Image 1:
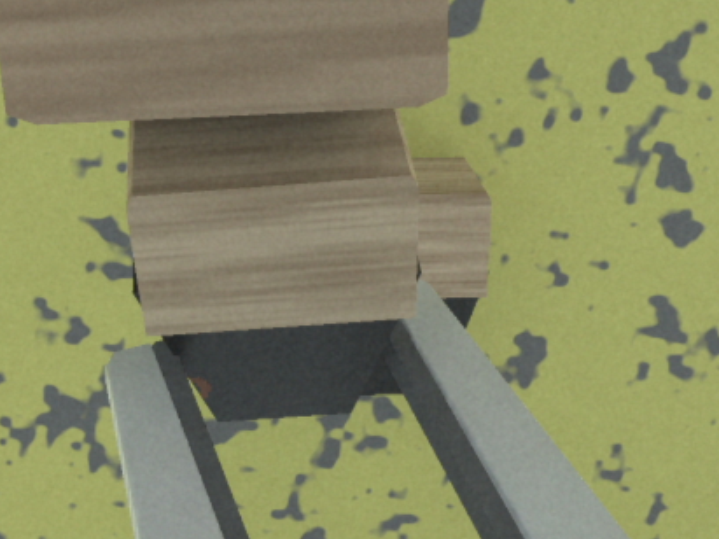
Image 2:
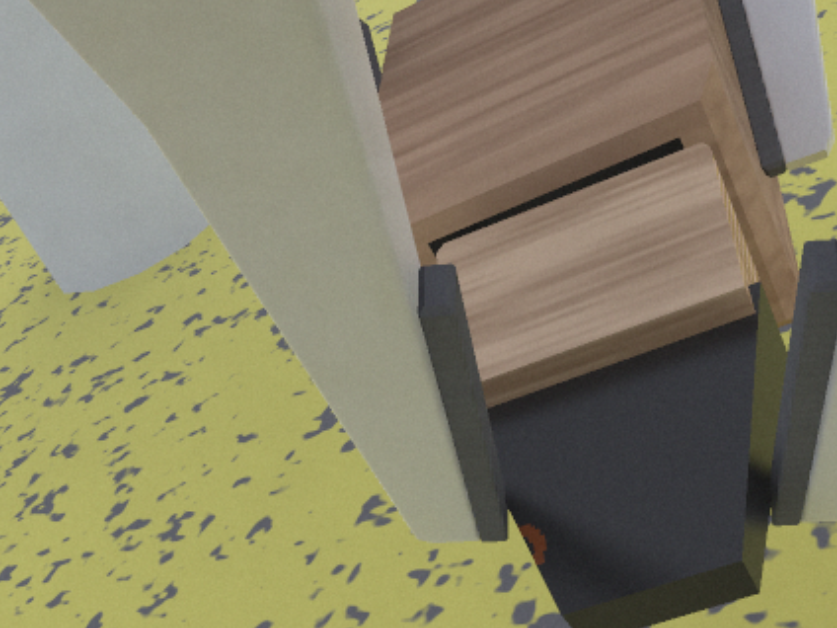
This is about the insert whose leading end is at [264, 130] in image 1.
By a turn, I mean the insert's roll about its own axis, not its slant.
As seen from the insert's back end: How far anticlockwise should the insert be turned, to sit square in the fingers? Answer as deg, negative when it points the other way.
-17.7
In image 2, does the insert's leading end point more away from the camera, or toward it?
away
